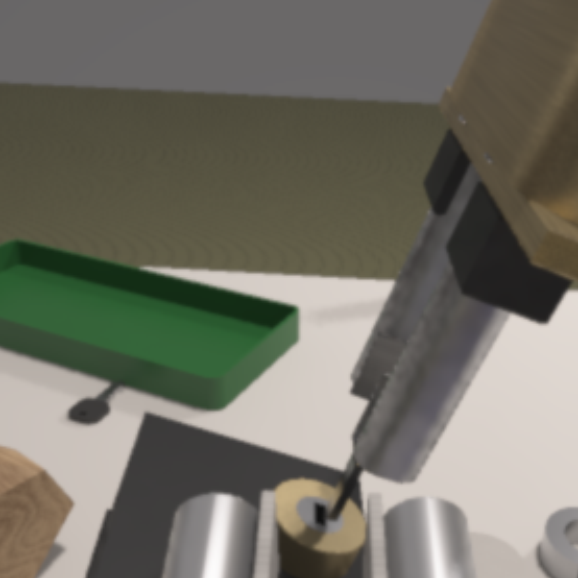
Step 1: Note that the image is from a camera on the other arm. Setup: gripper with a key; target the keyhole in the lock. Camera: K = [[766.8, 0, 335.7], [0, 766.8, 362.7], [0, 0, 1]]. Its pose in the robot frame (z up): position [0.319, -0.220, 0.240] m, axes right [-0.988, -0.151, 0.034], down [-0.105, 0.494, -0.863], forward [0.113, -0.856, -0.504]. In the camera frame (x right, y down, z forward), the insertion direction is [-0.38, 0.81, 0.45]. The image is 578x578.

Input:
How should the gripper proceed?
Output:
Roll the key 3° counterclockwise, as seen from its back end. Shift the key 3 mm left and 2 mm farther from the camera. Then push it straight in.
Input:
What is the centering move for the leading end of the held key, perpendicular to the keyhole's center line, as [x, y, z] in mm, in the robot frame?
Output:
[2.1, -2.3, 0.6]
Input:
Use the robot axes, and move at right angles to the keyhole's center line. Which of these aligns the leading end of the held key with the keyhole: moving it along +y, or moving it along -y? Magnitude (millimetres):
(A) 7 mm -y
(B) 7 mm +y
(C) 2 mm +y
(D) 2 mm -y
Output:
D
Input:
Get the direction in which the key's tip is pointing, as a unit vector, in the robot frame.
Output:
[0.33, 0.07, -0.94]
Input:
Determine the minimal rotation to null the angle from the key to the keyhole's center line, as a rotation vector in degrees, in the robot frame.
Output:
[0, -1, 0]
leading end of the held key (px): (328, 517)
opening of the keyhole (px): (320, 514)
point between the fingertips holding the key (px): (380, 424)
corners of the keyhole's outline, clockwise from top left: (313, 501), (325, 505), (326, 526), (314, 523)
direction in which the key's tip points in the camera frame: [-0.37, 0.81, 0.45]
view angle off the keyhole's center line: 53°
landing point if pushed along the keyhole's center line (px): (326, 522)
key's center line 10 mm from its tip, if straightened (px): (342, 491)
